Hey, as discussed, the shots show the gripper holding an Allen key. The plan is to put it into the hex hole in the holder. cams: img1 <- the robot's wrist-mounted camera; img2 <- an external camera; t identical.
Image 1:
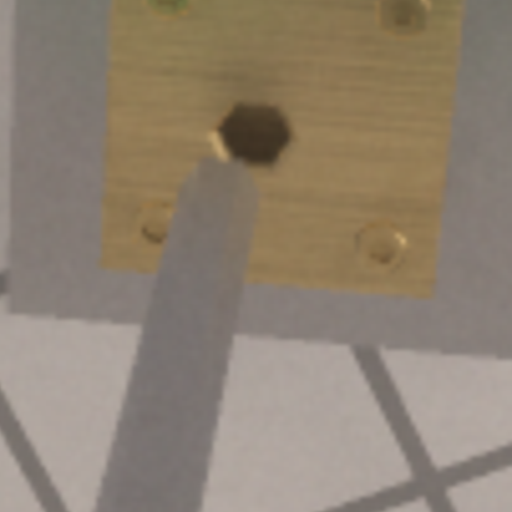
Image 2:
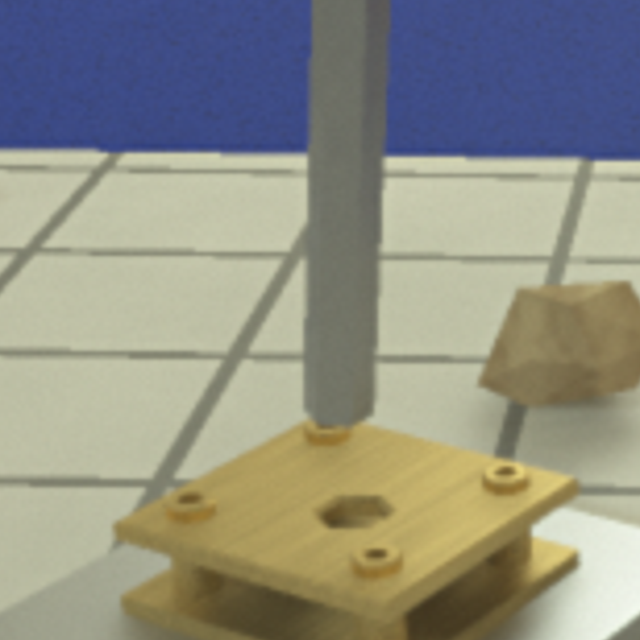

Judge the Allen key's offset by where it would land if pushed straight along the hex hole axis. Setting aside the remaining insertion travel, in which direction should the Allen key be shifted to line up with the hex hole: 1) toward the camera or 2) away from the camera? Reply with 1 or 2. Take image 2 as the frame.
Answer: 2

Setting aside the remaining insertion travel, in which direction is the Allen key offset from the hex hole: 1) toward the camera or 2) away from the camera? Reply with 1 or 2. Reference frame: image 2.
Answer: 1

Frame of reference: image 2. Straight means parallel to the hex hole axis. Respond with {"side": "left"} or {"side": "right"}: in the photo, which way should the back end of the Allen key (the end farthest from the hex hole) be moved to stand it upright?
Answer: {"side": "left"}

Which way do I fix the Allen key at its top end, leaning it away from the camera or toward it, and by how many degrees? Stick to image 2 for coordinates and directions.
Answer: Away from the camera, 5°

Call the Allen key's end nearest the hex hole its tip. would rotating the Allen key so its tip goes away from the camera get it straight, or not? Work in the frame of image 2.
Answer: no

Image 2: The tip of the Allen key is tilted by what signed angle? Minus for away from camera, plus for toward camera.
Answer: -5°

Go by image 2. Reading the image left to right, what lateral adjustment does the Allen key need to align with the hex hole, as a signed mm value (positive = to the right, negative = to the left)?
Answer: +1.0 mm

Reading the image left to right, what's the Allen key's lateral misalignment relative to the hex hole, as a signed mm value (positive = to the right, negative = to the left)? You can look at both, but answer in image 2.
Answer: -1.0 mm

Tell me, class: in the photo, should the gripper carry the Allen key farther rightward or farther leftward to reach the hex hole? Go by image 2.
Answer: It should carry it farther rightward.
